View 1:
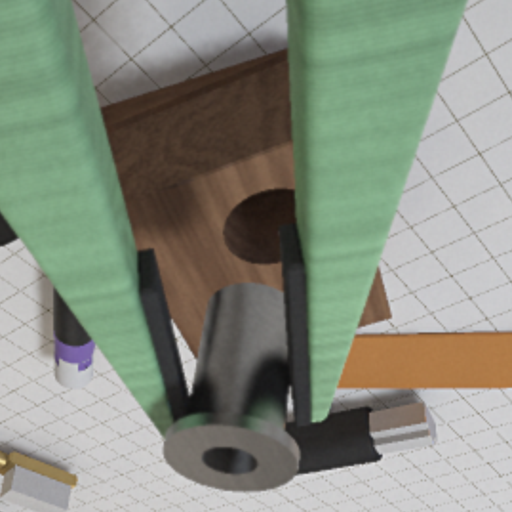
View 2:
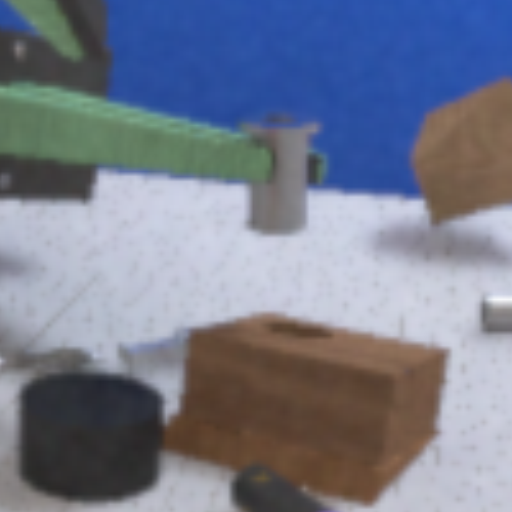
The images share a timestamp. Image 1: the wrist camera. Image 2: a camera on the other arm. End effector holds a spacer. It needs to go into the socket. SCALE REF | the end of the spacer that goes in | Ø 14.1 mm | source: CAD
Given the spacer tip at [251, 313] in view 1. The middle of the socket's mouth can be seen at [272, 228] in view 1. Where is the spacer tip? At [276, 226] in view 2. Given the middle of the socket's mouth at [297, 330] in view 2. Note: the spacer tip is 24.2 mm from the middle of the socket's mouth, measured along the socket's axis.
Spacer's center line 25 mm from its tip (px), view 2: [278, 123]
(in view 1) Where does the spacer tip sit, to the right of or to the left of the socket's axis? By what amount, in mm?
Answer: Left, 5.4 mm
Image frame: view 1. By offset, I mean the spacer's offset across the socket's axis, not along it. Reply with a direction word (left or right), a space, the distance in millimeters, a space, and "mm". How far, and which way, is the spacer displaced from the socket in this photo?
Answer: left 5.4 mm
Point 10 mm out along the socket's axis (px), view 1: [279, 269]
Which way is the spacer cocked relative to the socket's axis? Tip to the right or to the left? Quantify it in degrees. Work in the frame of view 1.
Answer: Right, 13°
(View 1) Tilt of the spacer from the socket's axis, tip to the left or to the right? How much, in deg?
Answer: Right, 13°
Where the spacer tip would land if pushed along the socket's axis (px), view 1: [236, 206]
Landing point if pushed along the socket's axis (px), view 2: [262, 326]
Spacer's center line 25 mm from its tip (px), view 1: [230, 454]
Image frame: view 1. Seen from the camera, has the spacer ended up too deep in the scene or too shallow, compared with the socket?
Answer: Too shallow
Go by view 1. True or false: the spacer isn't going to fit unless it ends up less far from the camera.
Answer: False
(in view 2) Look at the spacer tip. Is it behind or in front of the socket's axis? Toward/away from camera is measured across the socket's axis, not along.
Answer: In front
